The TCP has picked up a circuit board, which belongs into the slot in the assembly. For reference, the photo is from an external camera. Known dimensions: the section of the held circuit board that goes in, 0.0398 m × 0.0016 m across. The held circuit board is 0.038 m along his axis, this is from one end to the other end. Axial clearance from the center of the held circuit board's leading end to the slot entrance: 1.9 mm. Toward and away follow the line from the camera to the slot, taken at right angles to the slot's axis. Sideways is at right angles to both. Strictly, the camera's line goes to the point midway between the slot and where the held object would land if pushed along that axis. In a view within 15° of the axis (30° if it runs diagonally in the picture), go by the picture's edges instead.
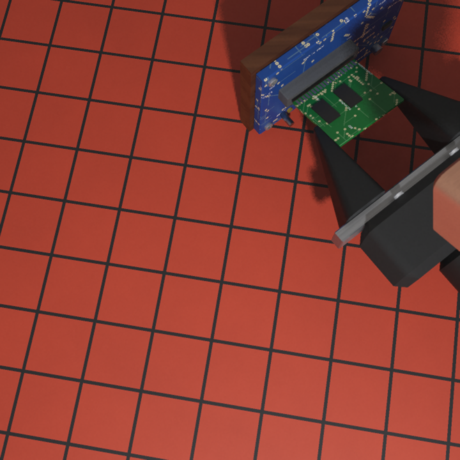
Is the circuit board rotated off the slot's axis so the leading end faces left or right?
left
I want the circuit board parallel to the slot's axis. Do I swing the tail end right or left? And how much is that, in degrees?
left, 6°
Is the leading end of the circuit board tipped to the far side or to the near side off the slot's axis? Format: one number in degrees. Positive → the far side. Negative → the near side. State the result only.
18
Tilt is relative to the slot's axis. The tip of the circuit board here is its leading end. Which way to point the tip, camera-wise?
Toward the camera.
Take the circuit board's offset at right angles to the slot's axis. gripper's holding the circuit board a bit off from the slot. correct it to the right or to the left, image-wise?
to the right
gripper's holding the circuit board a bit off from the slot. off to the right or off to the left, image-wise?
to the left
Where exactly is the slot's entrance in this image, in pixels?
(322, 78)
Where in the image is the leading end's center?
(323, 81)
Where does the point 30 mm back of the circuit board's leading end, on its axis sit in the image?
(361, 114)
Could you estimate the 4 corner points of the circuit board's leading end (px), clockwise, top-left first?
(292, 102), (353, 59), (353, 61), (293, 104)
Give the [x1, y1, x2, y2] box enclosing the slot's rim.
[291, 53, 354, 102]
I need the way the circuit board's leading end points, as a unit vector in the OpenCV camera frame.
[-0.55, -0.65, 0.52]
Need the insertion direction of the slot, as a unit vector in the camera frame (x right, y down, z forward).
[-0.61, -0.76, 0.22]
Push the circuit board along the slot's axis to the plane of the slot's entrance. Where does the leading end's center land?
(321, 78)
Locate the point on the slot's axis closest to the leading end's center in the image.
(325, 80)
